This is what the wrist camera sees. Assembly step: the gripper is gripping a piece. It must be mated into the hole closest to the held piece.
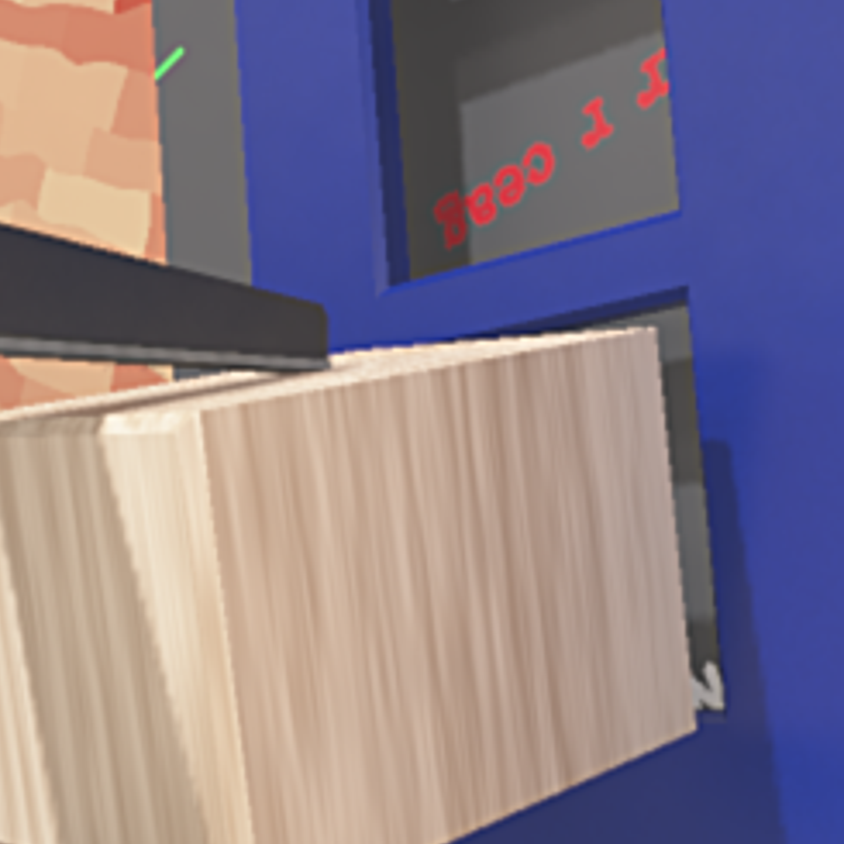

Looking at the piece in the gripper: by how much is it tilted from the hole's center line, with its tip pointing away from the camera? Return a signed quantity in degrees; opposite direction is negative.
+1
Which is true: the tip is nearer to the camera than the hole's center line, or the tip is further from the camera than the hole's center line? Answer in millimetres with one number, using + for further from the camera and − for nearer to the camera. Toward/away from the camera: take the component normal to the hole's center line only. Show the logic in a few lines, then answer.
Tip at (522, 524), hole at (536, 520)
Gap along the axis ≈ 4.7 mm
Pushed straight in, it lands at (554, 523)
Its miss has a component of 18.7 px nearer to the camera
Scale that way ≈ 8.11 px/mm
Offset = 18.7 / 8.11 = 2.3 mm
So: -2.3
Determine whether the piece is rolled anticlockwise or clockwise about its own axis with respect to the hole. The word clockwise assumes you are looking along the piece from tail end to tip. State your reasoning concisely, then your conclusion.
Across its tip, its midline runs from (504, 351) to (541, 693)
Matched to the hole, that would run from (489, 353) to (555, 694)
So it's rolled about 6° clockwise
So: Clockwise
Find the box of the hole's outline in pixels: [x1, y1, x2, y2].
[387, 297, 716, 712]
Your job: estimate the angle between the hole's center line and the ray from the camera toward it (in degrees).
40°
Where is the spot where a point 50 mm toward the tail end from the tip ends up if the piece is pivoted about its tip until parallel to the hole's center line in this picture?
(92, 530)
